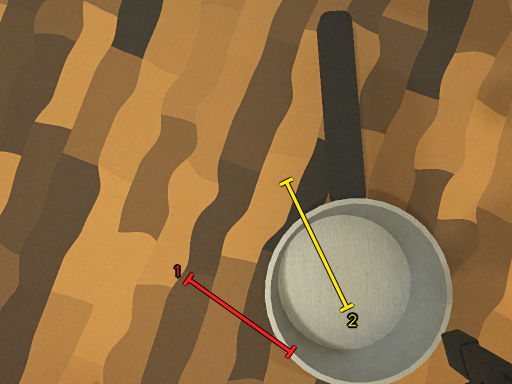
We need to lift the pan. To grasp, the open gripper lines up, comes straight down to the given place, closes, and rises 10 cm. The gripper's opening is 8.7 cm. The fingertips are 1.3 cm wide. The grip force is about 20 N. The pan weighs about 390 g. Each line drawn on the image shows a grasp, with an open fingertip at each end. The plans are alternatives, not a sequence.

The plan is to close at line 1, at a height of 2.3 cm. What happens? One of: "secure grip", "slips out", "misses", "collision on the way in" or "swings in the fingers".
collision on the way in

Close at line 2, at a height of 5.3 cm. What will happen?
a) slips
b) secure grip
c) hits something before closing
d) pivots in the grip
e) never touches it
e
